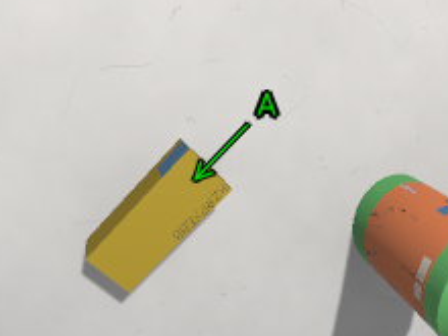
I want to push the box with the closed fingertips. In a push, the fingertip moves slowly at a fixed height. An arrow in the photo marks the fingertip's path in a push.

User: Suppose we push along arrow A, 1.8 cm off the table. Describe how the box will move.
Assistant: It slides along with almost no turn.
